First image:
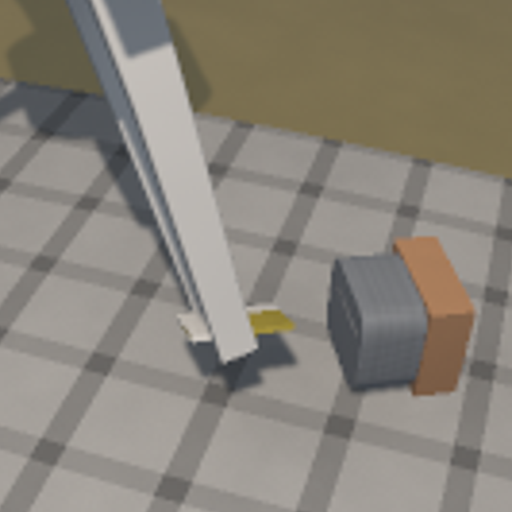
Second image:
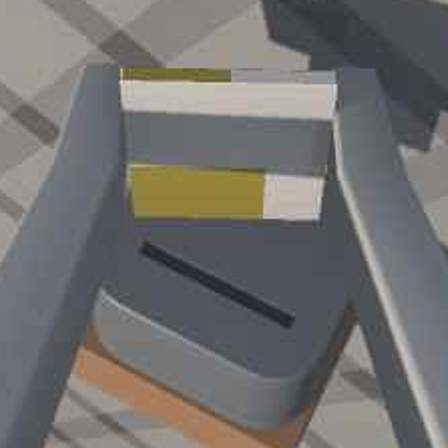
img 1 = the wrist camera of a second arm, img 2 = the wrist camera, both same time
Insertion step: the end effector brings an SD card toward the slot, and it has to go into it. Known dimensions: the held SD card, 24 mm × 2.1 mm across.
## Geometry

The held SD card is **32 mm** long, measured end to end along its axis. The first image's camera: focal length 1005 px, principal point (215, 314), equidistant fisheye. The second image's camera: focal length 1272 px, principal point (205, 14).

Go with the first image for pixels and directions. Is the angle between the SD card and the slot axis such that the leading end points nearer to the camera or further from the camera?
Further

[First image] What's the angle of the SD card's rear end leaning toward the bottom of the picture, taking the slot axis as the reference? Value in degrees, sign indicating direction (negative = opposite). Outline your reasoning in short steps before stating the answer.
Leading end at (283, 316)
30 mm back along its center line: (190, 327)
If it were straight, that would be at (189, 325)
The difference has a component of 2.2 px toward the bottom of the picture
At about 3.27 px/mm, that's 2.2 / 3.27 = 0.7 mm
Its rear end leans asin(0.7 / 30) = 1° that way, so its leading end points toward the top of the picture
So: 1

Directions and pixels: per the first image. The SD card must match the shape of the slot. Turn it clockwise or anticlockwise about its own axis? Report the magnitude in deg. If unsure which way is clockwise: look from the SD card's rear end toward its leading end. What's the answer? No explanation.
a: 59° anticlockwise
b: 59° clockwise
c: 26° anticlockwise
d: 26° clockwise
d

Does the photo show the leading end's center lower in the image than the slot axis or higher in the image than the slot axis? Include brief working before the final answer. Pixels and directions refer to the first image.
Leading end at (283, 316), slot at (345, 307)
Gap along the axis ≈ 20.2 mm
Pushed straight in, it lands at (345, 310)
Its miss has a component of 3.2 px toward the bottom of the picture
Scale that way ≈ 3.17 px/mm
Offset = 3.2 / 3.17 = 1.0 mm
So: Lower
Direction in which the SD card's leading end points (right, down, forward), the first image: [0.97, -0.11, 0.20]
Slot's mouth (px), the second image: (216, 283)
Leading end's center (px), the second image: (226, 211)
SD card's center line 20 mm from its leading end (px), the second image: (227, 132)
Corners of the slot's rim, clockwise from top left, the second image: (146, 239), (296, 315), (289, 329), (138, 252)
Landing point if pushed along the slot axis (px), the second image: (217, 276)

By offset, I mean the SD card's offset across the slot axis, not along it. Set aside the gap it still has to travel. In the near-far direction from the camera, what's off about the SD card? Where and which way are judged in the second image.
It's too far from the camera.

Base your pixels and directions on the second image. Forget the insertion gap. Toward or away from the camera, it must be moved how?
Toward the camera
